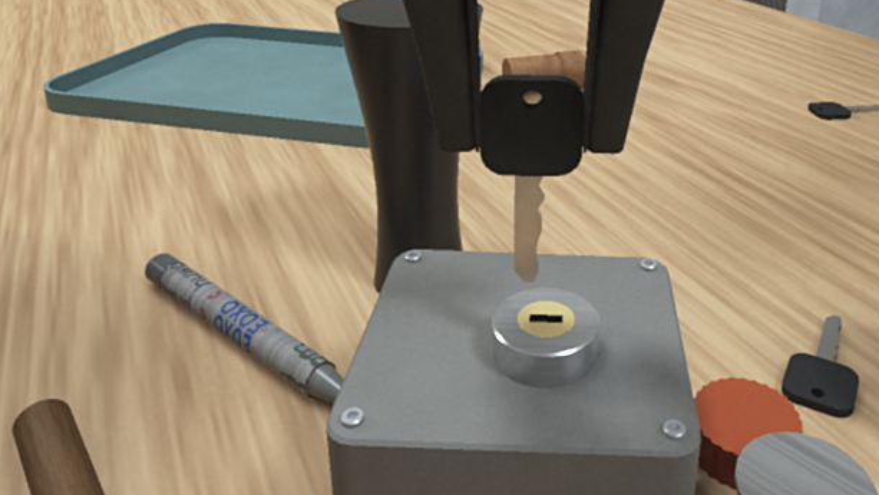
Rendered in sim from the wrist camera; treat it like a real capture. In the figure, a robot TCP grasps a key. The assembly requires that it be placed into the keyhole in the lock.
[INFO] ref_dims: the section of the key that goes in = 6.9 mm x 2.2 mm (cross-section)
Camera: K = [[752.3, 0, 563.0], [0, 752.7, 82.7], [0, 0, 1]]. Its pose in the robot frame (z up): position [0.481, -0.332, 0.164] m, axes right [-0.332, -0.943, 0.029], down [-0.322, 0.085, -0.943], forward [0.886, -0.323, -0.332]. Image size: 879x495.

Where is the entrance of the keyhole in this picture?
(546, 318)
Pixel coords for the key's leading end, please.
(529, 279)
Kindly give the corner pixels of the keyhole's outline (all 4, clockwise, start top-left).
(529, 314), (562, 315), (562, 323), (528, 322)
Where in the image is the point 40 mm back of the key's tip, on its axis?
(532, 111)
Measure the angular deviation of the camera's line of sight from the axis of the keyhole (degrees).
53°
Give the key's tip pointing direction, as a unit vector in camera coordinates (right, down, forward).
[-0.03, 0.94, 0.33]
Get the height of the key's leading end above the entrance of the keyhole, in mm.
10 mm
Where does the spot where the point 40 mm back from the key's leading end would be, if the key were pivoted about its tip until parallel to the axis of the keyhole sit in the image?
(532, 111)
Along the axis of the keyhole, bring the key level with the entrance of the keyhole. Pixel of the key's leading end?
(528, 315)
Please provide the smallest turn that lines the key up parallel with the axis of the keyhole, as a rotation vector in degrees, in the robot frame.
[0, 0, 0]
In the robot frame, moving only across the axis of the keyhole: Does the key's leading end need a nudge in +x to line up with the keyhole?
no
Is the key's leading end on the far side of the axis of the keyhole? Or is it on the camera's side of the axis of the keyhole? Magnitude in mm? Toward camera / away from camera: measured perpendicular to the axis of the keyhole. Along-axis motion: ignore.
far side, 1 mm
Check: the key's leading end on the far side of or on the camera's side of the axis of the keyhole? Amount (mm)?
far side, 1 mm
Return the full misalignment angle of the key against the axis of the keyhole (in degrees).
0°
